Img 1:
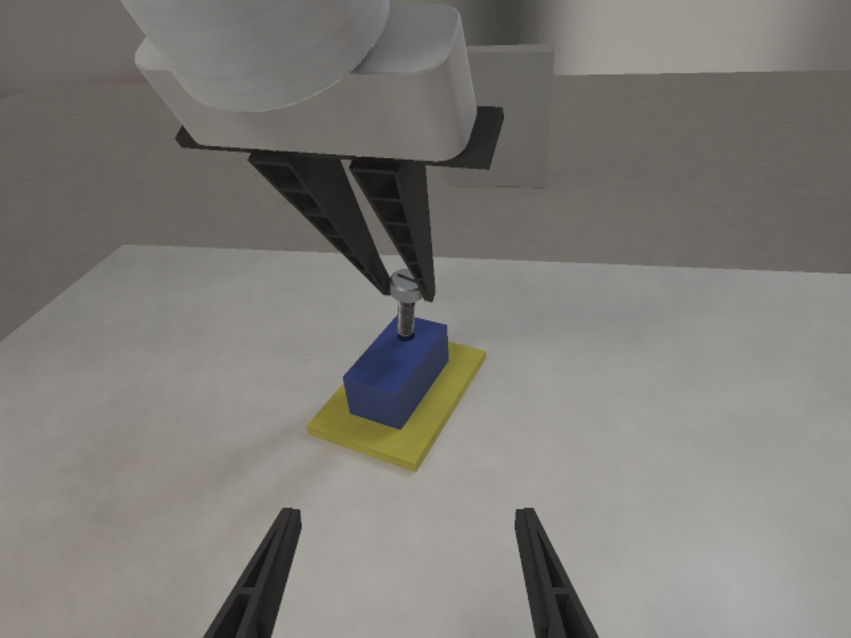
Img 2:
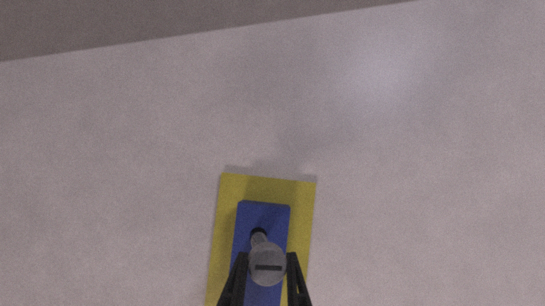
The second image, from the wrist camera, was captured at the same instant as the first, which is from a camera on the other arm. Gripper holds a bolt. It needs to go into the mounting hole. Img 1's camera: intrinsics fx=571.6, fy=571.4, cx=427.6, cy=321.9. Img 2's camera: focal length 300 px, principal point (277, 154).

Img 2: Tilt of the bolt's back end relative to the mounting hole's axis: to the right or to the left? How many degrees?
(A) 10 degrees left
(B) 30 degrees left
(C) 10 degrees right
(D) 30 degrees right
C
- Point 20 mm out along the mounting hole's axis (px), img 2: (255, 242)
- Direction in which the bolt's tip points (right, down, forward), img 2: [-0.18, -0.05, 0.98]
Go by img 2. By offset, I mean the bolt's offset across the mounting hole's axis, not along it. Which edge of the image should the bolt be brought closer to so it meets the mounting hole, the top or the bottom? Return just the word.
top
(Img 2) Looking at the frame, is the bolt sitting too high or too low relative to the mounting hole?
Too low
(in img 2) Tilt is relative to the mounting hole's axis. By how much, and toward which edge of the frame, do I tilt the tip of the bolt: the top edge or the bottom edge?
7° toward the bottom edge
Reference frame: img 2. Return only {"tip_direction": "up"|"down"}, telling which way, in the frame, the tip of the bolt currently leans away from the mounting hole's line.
{"tip_direction": "up"}
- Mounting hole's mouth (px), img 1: (405, 335)
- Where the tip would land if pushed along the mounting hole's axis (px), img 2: (259, 237)
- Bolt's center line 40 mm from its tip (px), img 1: (408, 280)
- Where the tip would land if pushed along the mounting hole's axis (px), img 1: (405, 337)
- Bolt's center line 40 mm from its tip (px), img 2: (268, 266)
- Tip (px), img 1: (405, 330)
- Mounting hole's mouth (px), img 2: (258, 235)
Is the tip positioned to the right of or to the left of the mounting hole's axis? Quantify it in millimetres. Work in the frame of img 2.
Right, 0.6 mm
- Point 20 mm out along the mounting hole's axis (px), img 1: (402, 308)
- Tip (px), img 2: (258, 239)
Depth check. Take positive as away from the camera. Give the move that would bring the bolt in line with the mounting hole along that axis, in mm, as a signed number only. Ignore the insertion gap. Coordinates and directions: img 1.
+1.5
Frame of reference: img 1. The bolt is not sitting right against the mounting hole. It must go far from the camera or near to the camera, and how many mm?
Far from the camera, by 1.5 mm.
